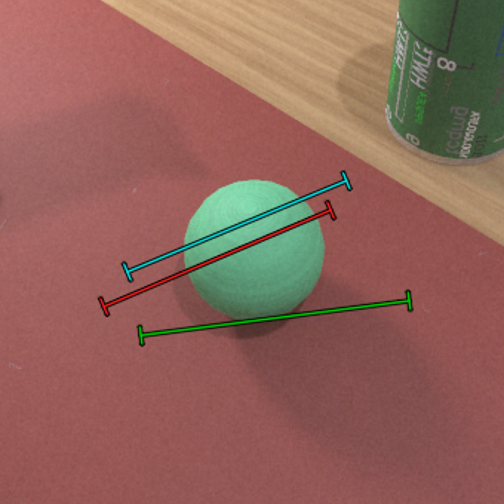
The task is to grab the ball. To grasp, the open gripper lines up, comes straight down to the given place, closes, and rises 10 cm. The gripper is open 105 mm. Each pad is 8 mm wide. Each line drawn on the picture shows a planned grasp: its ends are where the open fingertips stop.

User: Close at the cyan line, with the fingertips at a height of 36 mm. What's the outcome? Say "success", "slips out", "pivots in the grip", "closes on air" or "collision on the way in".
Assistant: success
